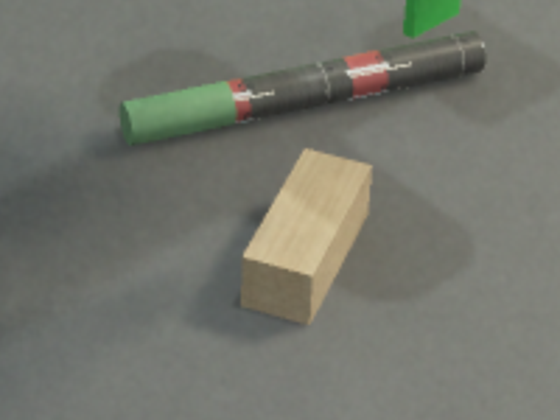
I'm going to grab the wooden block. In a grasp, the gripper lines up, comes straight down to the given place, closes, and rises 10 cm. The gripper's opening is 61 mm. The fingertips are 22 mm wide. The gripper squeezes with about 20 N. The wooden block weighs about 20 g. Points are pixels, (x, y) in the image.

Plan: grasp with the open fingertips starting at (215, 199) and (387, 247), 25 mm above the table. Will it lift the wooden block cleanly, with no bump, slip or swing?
No
